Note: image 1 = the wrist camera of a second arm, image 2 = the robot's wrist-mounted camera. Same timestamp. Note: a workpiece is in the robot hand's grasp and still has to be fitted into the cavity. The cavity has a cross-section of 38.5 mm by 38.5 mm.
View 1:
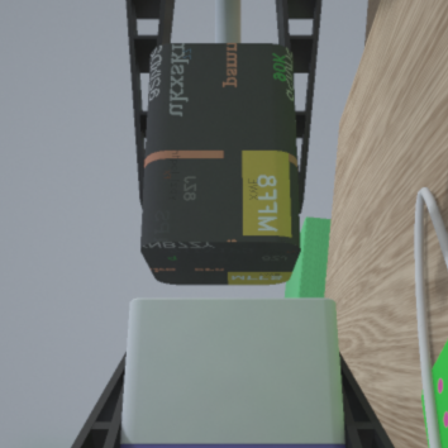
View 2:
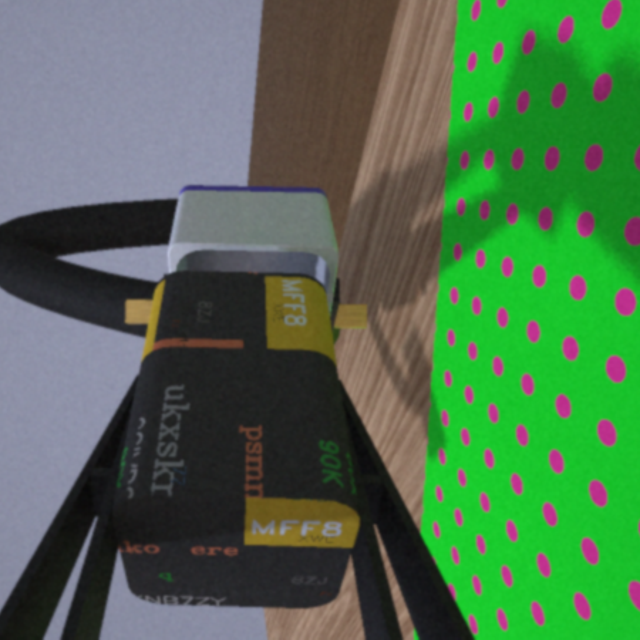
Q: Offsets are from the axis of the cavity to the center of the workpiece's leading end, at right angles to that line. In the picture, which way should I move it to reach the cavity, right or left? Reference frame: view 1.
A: right
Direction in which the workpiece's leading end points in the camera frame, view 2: [0.02, -0.65, 0.76]

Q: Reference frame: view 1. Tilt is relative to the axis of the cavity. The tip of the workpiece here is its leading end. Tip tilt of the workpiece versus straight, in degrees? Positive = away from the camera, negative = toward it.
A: +3°

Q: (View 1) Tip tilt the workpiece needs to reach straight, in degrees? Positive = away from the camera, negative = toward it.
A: -3°

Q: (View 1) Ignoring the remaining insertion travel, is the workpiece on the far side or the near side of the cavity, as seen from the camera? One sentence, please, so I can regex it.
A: It is on the far side.

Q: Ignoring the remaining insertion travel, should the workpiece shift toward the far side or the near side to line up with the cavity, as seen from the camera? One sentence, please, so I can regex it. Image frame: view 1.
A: It should shift toward the near side.
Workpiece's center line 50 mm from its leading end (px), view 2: (234, 540)
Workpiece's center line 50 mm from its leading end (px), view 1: (222, 98)
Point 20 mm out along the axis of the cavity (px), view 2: (251, 366)
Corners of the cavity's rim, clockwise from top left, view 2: (174, 249), (333, 252), (317, 367), (180, 363)
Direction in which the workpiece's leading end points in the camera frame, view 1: [0.00, 0.96, -0.29]

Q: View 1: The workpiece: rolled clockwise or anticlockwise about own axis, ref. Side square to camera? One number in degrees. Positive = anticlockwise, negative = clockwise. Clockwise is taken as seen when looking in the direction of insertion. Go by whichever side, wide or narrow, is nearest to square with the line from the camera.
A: -1
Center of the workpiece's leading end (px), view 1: (221, 266)
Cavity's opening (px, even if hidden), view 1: (232, 322)
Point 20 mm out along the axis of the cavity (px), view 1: (232, 243)
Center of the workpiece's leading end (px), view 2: (239, 335)
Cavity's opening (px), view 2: (251, 312)
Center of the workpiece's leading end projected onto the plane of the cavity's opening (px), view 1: (221, 328)
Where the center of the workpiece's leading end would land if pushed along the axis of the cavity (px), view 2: (240, 293)
